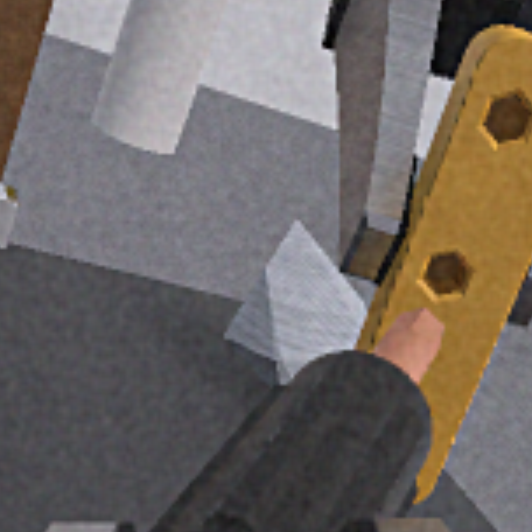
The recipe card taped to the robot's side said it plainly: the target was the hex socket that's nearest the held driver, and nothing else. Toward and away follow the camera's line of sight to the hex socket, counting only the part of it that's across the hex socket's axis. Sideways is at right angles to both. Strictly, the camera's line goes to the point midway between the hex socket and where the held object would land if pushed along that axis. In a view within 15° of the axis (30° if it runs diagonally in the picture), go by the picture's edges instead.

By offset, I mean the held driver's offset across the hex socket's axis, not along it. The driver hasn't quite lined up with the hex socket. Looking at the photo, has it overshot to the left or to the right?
It has overshot to the left.
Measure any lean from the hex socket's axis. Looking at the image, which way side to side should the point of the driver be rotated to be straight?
Left
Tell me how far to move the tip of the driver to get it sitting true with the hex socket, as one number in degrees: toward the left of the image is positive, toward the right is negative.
19°
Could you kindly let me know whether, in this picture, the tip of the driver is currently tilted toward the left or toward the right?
The tip is tilted toward the right.
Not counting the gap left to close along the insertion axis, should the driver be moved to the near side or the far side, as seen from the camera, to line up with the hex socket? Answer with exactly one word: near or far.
far
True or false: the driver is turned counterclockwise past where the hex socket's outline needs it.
True
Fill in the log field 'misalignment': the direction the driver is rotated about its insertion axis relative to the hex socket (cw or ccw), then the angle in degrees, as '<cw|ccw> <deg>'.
ccw 8
